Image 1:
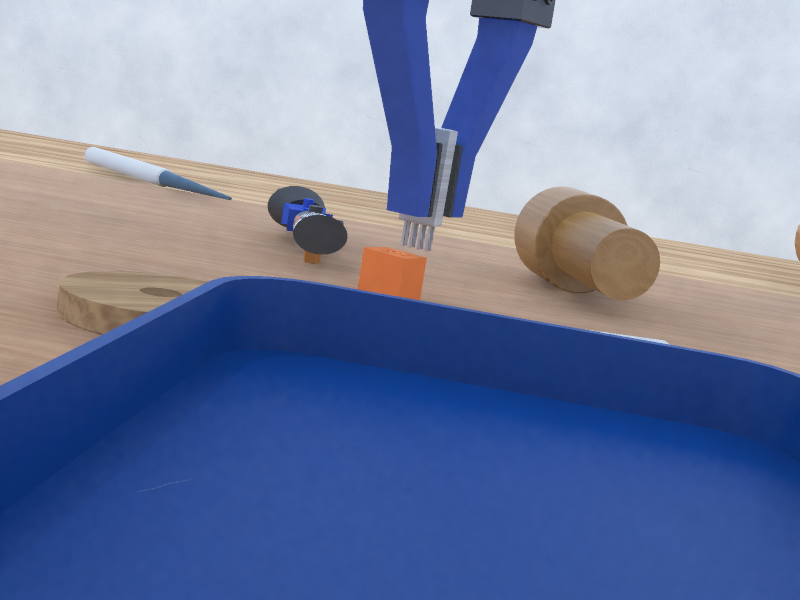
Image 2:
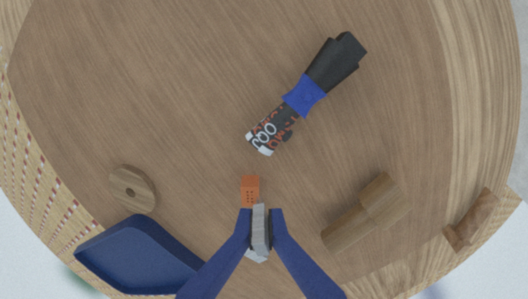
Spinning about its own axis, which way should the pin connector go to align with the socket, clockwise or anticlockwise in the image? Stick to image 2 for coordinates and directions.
It should go clockwise.

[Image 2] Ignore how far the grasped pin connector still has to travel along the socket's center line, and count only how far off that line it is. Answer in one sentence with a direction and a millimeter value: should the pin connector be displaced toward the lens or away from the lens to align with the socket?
It should be displaced 1.7 mm toward the lens.

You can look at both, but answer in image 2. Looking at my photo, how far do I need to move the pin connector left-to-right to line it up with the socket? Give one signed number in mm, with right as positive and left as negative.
-6.7 mm

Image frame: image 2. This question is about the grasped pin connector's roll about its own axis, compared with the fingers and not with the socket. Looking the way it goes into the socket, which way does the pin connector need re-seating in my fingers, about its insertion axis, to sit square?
Clockwise
